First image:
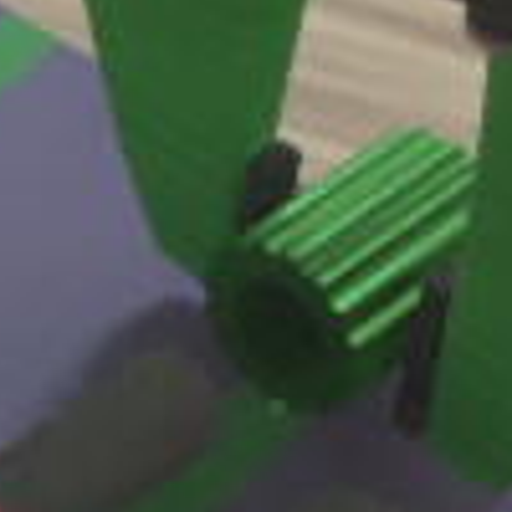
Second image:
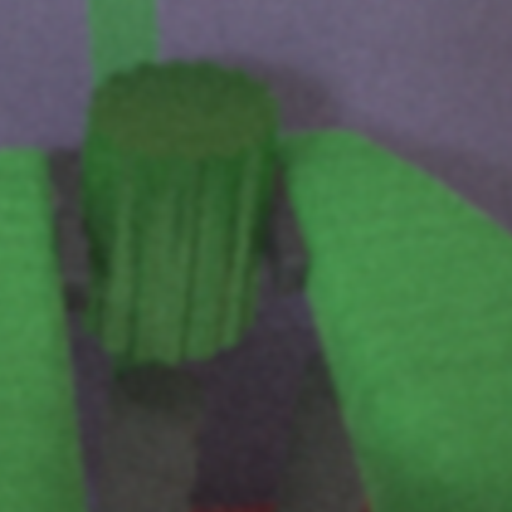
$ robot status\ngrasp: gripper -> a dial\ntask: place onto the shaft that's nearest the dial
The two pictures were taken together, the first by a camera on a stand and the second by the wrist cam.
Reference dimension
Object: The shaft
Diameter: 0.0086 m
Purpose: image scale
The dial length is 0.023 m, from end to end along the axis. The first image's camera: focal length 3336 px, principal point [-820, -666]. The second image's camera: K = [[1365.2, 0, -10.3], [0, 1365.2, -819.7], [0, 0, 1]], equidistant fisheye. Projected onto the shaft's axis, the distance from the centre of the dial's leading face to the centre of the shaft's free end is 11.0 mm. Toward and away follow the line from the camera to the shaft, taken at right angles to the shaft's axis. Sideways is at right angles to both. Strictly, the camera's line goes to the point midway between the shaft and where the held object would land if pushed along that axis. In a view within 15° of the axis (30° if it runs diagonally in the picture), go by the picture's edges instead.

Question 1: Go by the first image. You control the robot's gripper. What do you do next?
It's lined up and straight, so push it straight on.
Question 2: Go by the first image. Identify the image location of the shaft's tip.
[191, 390]
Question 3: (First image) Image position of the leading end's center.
[277, 328]
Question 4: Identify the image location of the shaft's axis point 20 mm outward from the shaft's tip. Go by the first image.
[345, 281]
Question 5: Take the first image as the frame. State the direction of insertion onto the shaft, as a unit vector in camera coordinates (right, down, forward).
[-0.80, 0.29, -0.53]
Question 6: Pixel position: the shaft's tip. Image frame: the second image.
[157, 386]
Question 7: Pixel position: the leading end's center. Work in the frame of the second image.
[165, 306]
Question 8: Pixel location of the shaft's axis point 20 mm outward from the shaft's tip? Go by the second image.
[173, 231]
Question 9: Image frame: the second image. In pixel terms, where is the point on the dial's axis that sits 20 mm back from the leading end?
[181, 131]
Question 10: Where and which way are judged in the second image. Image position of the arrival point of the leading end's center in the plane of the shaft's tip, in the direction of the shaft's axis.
[157, 387]
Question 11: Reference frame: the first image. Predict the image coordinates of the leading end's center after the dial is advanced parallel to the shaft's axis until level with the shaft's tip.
[191, 390]
